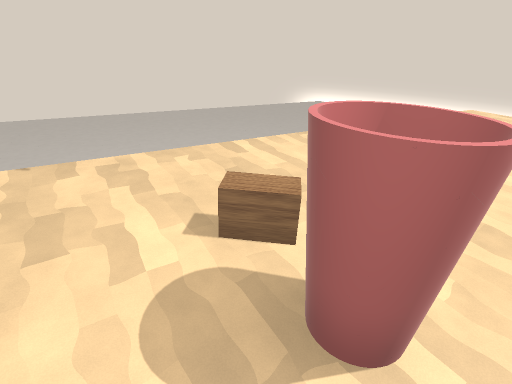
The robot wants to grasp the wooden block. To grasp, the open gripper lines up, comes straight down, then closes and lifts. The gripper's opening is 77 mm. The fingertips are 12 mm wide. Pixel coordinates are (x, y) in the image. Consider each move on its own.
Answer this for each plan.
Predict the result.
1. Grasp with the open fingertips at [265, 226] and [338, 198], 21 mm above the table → It slips out as the fingers close.
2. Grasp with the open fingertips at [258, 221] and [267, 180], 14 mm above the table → A finger hits the wooden block on the way in.
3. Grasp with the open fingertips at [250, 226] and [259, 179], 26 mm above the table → It's held firmly, and lifts cleanly.
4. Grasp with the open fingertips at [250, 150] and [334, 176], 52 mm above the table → The fingers miss it, and close on air.
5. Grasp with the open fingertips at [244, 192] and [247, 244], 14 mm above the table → It's held firmly, and lifts cleanly.
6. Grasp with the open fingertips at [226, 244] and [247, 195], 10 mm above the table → It's held firmly, and lifts cleanly.
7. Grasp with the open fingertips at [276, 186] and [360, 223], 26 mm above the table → A finger catches its edge, and pushes it aside.
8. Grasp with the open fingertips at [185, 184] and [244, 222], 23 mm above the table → It slips out as the fingers close.
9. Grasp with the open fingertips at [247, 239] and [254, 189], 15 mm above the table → It's held firmly, and lifts cleanly.
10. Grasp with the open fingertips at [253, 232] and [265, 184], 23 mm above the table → It's held firmly, and lifts cleanly.
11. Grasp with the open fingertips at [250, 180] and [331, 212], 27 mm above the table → It slips out as the fingers close.
